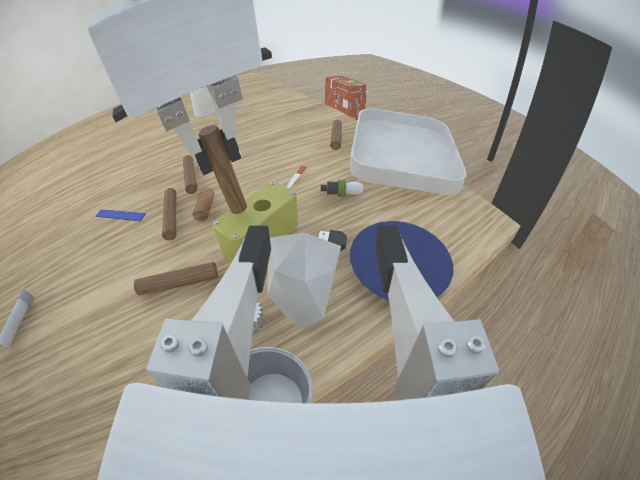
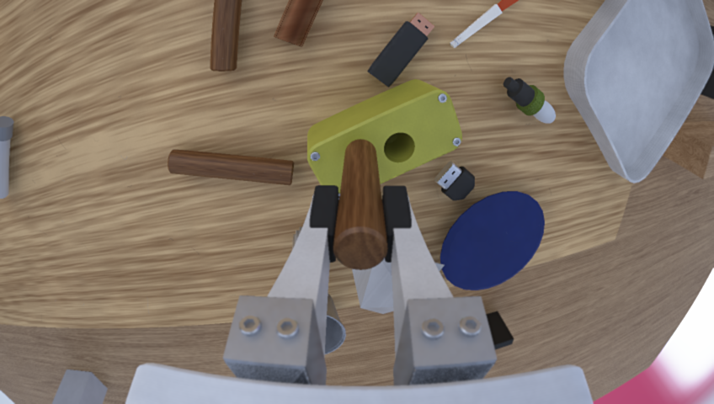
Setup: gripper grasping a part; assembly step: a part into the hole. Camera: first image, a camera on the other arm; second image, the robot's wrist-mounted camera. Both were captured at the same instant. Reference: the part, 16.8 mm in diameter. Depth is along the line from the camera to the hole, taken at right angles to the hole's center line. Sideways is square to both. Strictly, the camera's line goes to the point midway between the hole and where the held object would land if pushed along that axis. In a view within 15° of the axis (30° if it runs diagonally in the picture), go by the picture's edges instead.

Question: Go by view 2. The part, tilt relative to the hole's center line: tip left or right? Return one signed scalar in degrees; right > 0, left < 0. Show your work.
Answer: Tip at (360, 153)
50 mm back along its center line: (360, 196)
If it were straight, that would be at (378, 196)
The difference has a component of 15.7 px left
At about 2.48 px/mm, that's 15.7 / 2.48 = 6.3 mm
Its back end leans asin(6.3 / 50) = 7° that way, so its tip points right
=> 7
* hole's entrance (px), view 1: (261, 205)
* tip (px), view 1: (239, 208)
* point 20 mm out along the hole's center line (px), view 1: (259, 188)
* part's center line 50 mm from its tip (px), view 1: (221, 166)
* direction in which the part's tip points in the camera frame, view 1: [0.11, 0.63, 0.77]
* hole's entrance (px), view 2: (399, 147)
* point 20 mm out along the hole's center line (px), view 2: (409, 160)
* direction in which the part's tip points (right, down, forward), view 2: [0.01, -0.48, 0.88]
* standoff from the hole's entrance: 5.5 mm
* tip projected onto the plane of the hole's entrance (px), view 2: (359, 149)
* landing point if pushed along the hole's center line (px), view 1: (240, 212)
